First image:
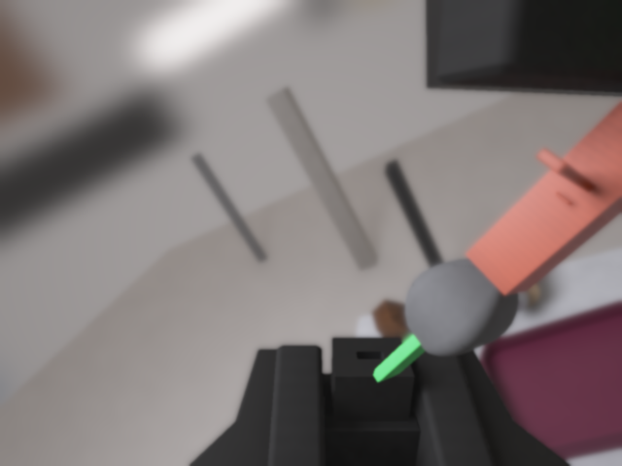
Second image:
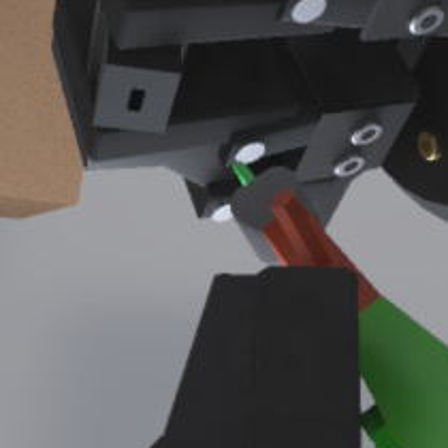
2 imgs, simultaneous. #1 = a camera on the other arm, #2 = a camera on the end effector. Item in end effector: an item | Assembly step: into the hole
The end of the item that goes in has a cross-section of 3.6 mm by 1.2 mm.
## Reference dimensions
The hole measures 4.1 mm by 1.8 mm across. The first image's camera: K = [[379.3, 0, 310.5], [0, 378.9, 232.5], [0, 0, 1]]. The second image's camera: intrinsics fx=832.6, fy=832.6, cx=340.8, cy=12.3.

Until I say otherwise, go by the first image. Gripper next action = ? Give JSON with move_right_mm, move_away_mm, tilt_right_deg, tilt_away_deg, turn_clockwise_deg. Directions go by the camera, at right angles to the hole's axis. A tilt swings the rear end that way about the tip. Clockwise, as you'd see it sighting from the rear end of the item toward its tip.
{"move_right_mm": -1.8, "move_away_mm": 13.1, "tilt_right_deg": -32, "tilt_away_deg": 3, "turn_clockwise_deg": 36}
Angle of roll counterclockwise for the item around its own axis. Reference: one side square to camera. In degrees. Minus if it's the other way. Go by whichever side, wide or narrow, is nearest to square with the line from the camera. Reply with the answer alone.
-13
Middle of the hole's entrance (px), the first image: [370, 355]
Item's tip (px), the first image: [382, 375]
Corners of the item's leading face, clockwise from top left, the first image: [373, 374], [387, 369], [391, 377], [377, 382]
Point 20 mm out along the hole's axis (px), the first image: [379, 234]
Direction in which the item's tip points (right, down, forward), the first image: [-0.51, 0.72, 0.47]
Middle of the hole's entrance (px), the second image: [136, 100]
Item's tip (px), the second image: [240, 171]
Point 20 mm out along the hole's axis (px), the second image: [125, 242]
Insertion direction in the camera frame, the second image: [-0.12, -0.67, 0.73]
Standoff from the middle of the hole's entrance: 8.3 mm
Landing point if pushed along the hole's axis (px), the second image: [238, 118]
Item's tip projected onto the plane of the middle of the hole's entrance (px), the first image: [377, 429]
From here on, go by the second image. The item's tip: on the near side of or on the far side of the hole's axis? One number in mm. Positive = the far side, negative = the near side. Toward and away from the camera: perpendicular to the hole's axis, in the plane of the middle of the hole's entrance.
3.5
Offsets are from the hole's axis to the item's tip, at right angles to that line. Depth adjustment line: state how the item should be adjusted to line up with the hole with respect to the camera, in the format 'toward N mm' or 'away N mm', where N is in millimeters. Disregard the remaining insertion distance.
toward 3.5 mm
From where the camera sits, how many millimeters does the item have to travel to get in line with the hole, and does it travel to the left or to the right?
12.7 mm, to the left
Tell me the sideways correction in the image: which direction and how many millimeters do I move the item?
Left, 12.7 mm
